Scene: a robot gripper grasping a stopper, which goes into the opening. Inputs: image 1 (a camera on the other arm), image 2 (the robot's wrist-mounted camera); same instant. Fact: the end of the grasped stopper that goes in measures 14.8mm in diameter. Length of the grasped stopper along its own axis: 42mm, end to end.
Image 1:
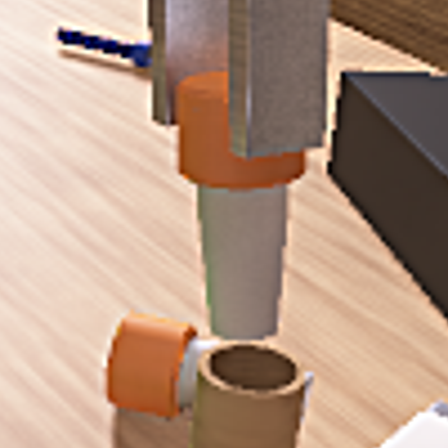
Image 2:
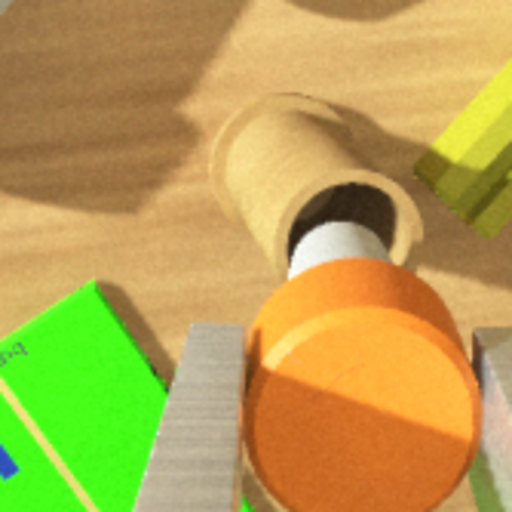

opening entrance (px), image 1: [252, 367]
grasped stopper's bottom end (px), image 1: [243, 329]
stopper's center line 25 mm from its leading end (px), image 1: [242, 183]
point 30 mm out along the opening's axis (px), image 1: [274, 202]
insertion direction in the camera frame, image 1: [-0.10, 0.87, 0.49]
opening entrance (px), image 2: [349, 245]
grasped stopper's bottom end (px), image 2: [340, 269]
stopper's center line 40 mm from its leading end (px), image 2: [363, 418]
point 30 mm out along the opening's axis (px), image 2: [417, 326]
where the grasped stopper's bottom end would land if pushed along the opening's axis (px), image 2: [329, 254]
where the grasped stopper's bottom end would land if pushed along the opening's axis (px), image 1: [240, 361]
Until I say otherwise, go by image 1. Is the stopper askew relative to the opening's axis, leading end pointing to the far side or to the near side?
near side
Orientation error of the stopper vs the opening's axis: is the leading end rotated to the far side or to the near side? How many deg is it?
near side, 7 degrees
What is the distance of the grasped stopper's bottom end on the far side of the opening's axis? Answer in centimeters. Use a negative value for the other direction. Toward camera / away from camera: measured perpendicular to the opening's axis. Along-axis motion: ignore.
0.1
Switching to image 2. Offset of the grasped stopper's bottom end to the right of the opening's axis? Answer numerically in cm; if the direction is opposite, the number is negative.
-0.2
